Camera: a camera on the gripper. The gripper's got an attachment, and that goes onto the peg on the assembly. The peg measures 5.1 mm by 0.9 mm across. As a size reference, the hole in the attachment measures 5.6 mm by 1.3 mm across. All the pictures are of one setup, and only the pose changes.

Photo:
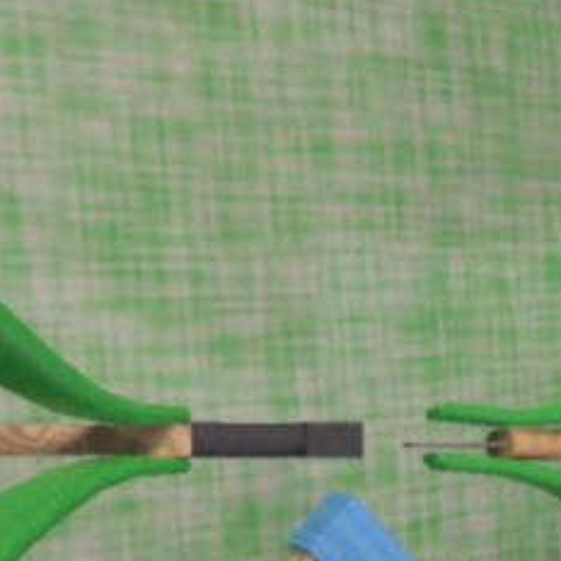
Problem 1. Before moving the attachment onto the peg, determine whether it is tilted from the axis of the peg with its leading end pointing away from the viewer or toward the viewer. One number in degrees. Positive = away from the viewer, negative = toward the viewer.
-8
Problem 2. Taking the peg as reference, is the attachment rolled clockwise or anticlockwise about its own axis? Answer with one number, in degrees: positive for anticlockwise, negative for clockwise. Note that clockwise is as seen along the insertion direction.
-2
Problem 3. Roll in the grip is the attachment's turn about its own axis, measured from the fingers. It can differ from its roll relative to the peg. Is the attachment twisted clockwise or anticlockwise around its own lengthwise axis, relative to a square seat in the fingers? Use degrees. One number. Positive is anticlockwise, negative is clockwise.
0
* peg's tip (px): [408, 444]

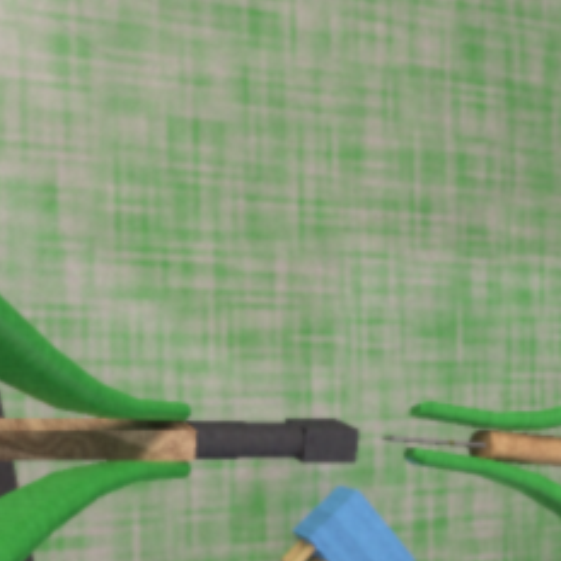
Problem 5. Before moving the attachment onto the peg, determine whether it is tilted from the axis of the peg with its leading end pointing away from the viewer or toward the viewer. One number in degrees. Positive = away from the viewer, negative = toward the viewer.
4
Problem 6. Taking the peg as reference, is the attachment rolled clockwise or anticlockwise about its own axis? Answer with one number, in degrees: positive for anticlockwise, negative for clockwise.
-14
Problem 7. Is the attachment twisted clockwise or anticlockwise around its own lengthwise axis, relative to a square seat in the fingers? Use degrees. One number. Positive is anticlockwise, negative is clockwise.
-13
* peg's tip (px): [387, 438]

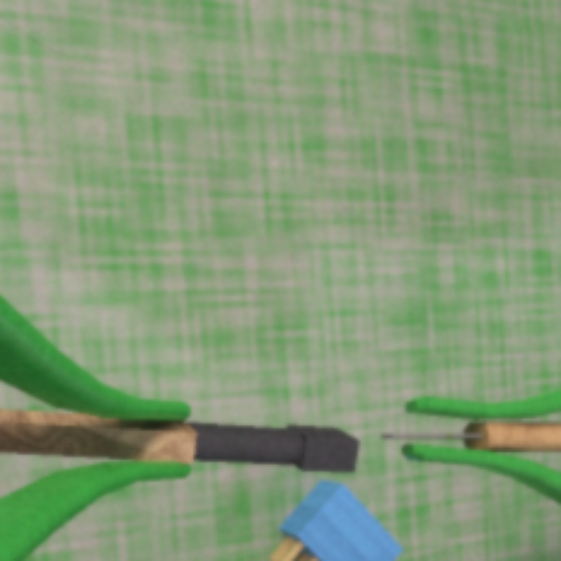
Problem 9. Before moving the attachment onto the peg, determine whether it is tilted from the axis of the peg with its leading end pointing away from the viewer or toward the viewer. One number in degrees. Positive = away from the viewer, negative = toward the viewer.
0
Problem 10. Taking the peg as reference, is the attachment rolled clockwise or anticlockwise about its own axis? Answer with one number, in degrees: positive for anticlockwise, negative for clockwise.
-16
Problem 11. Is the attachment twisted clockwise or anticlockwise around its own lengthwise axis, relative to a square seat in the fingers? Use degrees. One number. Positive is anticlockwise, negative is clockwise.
-15
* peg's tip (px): [386, 436]

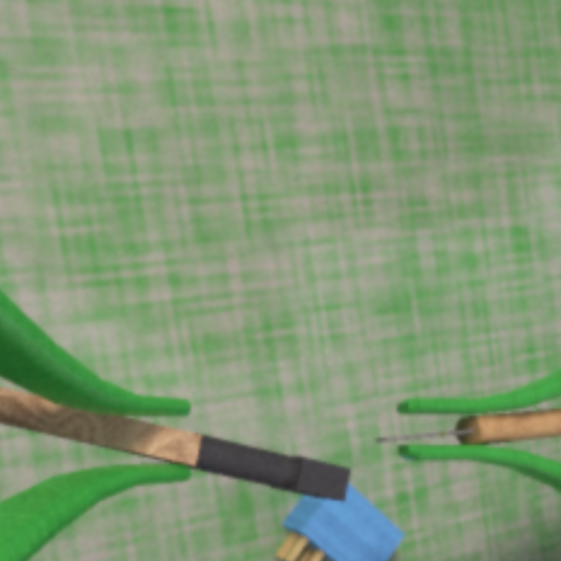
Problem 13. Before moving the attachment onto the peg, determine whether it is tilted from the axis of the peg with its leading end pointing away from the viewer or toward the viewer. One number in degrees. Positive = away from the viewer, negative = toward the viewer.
7
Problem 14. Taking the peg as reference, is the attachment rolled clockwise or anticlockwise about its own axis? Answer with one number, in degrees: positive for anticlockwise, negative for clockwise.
-1
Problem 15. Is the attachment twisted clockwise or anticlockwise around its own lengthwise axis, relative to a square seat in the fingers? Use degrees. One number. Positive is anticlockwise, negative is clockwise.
0
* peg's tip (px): [381, 439]

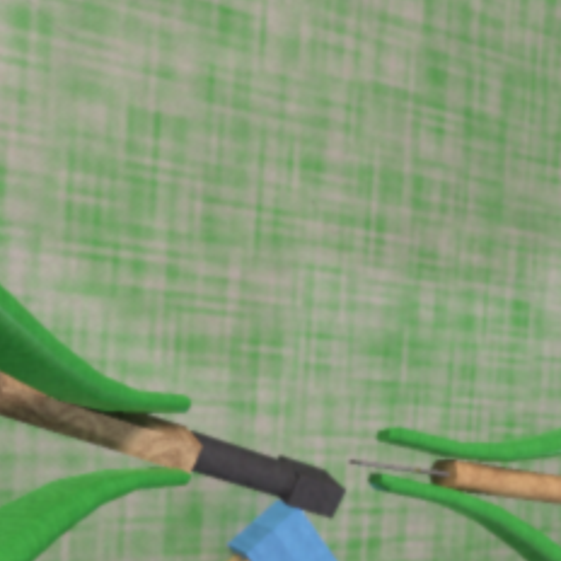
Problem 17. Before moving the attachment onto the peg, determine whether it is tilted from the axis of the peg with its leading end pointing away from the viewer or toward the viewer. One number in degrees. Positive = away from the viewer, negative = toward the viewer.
4
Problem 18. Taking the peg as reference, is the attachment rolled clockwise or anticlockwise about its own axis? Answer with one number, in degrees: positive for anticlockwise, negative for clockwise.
-22
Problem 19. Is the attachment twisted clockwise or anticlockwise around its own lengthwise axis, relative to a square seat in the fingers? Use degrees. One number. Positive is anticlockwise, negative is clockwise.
-23
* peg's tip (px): [355, 462]
